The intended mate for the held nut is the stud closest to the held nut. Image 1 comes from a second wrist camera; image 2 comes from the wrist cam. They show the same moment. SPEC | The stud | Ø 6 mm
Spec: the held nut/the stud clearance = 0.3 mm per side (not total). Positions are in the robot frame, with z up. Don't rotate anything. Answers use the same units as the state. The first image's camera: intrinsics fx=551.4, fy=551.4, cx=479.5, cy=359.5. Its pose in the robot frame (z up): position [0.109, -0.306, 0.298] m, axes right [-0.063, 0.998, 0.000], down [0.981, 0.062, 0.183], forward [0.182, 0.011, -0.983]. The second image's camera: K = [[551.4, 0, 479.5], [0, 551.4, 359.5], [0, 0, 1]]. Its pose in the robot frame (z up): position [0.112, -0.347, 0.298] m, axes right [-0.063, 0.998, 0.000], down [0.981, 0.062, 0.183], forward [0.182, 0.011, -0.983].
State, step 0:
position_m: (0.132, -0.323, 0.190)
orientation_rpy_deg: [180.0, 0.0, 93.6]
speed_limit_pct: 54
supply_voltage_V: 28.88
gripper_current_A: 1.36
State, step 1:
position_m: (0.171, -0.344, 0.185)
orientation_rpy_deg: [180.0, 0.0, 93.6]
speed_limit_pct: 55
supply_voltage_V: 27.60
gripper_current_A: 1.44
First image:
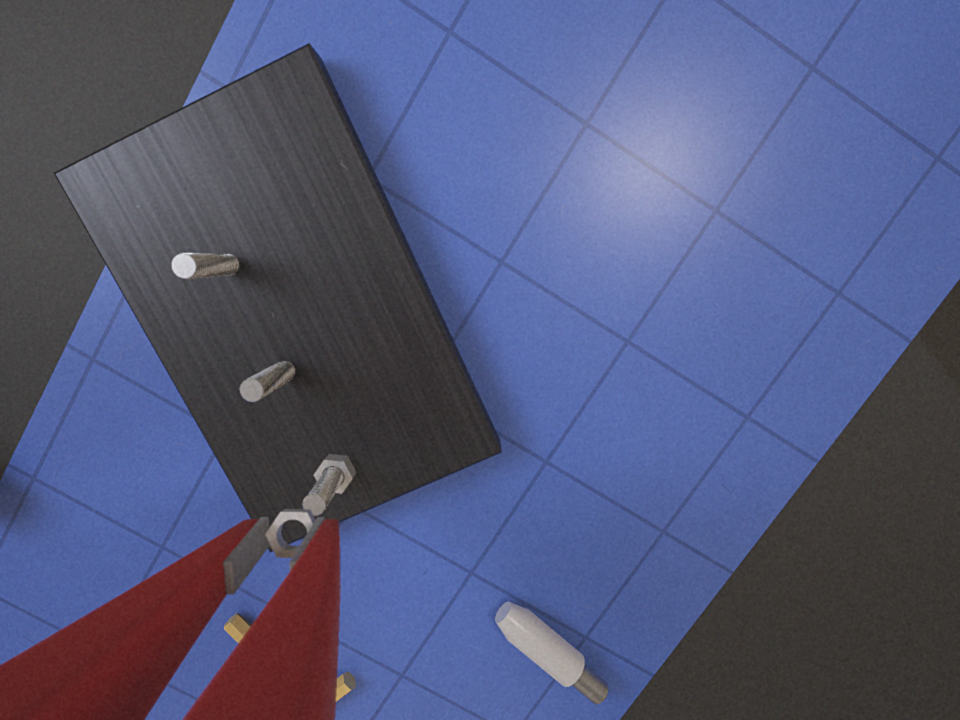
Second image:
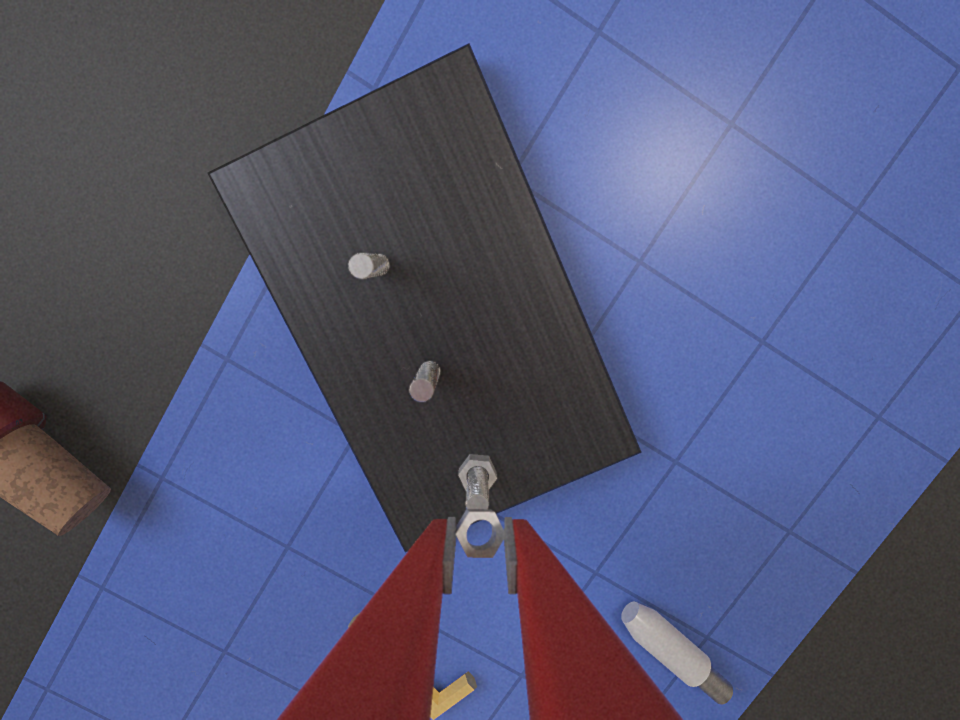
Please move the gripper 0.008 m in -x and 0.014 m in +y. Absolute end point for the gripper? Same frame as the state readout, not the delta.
(0.163, -0.330, 0.185)
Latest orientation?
[180.0, 0.0, 93.6]
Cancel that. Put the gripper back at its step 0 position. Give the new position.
(0.132, -0.323, 0.190)
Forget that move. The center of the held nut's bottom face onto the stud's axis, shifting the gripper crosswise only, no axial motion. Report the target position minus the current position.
(0.001, 0.000, 0.000)
